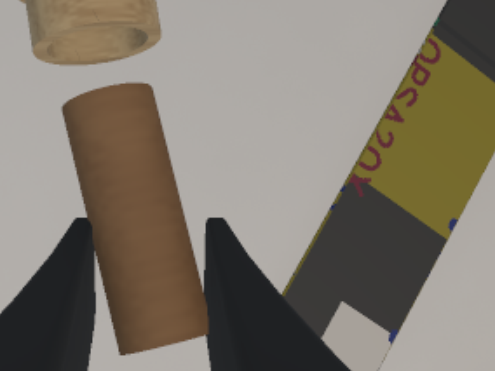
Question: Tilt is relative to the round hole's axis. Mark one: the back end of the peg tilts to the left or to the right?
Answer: right
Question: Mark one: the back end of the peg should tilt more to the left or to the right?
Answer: left
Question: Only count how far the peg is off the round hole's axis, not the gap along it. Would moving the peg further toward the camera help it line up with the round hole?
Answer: Yes
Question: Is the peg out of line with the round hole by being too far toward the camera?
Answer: No
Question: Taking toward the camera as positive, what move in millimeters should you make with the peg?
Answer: 10 mm
